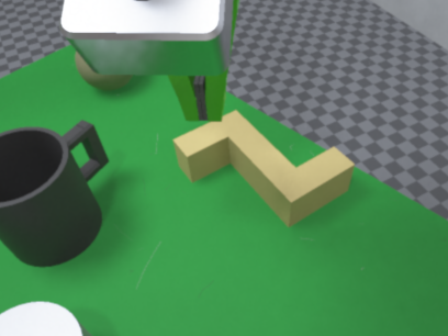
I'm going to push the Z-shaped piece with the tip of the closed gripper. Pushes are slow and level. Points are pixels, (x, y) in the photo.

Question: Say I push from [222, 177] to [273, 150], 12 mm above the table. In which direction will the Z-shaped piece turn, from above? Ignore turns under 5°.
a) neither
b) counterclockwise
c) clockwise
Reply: c
